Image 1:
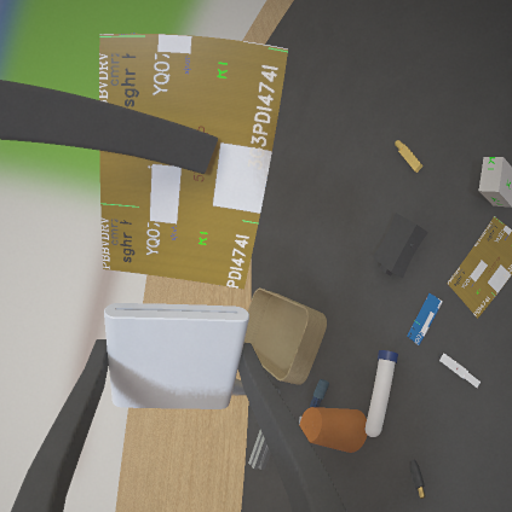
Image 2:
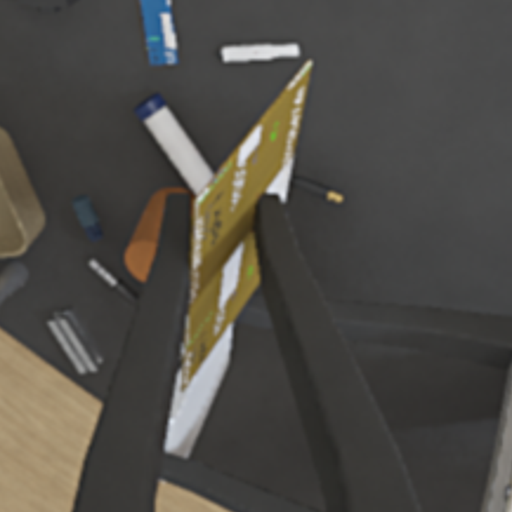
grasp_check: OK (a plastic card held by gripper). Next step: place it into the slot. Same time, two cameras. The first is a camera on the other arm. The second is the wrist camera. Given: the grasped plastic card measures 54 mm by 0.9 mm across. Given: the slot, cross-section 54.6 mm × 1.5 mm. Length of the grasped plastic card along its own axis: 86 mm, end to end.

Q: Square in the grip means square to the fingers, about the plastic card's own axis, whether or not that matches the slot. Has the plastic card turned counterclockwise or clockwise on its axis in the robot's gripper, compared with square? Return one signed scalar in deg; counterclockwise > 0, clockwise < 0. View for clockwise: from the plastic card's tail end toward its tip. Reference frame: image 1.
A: -31.7
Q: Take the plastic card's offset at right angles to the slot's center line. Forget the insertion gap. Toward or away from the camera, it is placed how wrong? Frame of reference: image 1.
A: Too much toward the camera
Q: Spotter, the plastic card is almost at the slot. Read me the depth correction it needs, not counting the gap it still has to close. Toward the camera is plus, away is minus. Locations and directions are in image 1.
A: -14 mm
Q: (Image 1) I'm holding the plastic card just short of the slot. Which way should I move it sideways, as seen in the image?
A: Right.
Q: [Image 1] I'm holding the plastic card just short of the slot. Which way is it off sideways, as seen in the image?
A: Left.
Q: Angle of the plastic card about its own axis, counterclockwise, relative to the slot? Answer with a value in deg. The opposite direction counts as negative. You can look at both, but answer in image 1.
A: -9.8
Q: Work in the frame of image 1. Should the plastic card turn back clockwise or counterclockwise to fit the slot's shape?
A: counterclockwise
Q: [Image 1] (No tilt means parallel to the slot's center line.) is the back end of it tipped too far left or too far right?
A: right
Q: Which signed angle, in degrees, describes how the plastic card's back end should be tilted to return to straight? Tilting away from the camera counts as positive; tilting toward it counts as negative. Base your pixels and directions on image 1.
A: +1.7°
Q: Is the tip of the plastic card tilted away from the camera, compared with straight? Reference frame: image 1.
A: Yes
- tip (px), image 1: (172, 277)
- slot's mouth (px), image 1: (177, 310)
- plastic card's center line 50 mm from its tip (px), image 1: (183, 147)
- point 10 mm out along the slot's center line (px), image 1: (178, 291)
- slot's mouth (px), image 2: (190, 342)
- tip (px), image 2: (228, 326)
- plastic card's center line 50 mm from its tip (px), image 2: (244, 225)
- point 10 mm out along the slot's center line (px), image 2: (190, 327)
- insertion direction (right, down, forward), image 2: [0.01, 0.62, 0.79]
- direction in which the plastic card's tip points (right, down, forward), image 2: [-0.02, 0.63, 0.78]
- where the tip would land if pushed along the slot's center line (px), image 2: (224, 363)
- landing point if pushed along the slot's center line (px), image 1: (170, 329)
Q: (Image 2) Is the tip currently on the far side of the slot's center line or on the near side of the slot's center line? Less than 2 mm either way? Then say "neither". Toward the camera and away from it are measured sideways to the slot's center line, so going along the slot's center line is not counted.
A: near side
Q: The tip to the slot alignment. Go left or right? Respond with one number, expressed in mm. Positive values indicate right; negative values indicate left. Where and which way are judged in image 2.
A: -12
